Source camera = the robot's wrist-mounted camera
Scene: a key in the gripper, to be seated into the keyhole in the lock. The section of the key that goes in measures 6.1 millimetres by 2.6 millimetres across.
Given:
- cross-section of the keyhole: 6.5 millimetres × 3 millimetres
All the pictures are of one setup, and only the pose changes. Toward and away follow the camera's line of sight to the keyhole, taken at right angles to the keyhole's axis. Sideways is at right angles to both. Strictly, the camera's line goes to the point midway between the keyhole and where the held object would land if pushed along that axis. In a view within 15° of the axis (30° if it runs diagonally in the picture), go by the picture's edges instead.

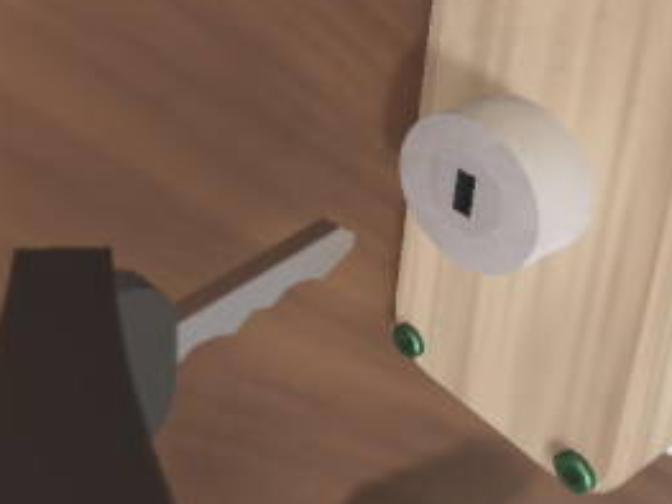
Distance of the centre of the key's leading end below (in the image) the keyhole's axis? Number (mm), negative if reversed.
-1.0
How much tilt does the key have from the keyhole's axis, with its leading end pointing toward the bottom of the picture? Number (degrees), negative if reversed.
-6
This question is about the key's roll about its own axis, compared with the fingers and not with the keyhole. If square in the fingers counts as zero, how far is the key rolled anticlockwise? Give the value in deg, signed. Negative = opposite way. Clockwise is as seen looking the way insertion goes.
0
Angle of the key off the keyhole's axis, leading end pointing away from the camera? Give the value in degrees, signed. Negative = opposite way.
4
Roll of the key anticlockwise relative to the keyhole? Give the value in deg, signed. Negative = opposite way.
0
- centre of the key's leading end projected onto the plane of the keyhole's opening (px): [463, 185]
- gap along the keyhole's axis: 22.3 mm

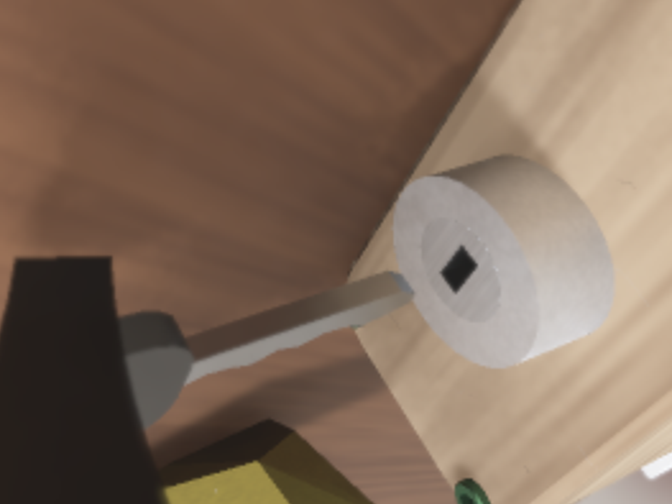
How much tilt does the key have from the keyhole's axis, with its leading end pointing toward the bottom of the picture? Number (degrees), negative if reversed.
0
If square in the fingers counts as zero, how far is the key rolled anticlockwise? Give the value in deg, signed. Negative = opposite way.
-23
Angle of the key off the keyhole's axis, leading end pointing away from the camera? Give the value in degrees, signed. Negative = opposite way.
0
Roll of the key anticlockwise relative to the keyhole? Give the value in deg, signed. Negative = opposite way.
0
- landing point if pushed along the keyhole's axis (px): [458, 269]
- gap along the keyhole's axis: 8.2 mm

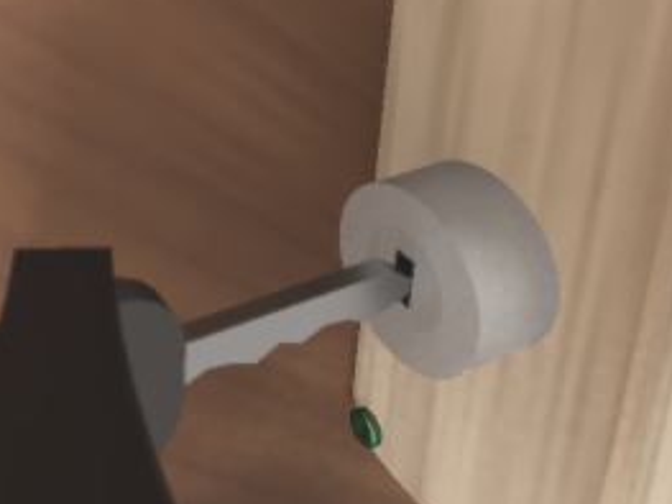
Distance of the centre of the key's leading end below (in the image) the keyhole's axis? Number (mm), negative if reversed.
0.0
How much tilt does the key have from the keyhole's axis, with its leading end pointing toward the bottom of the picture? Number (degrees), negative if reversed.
0
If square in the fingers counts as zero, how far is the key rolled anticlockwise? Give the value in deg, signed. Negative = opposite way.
0
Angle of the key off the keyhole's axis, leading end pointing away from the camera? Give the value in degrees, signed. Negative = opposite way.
0
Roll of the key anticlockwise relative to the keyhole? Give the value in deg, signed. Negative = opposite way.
0
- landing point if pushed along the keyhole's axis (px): [403, 278]
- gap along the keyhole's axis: 0.2 mm
